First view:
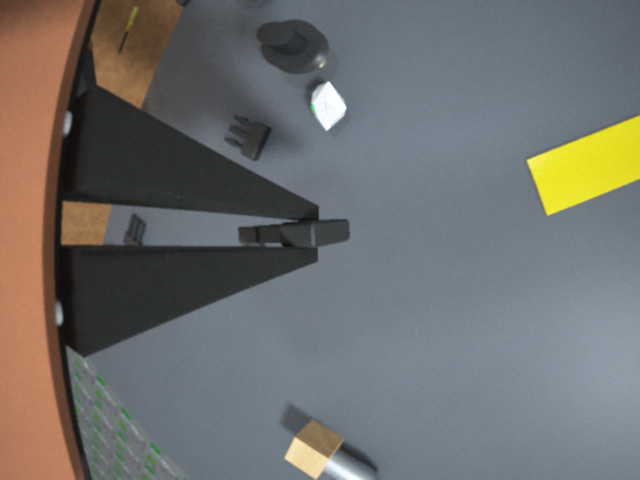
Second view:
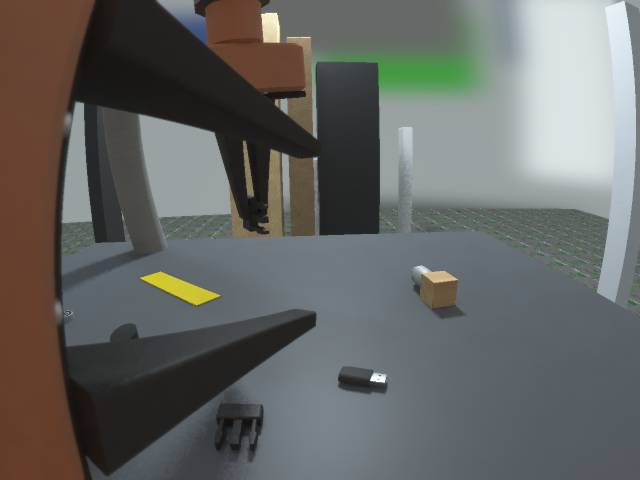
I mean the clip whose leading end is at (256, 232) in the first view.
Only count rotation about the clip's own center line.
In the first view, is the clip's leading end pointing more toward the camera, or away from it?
Away

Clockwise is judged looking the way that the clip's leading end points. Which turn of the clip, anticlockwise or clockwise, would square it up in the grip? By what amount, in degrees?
Clockwise, 5.9°
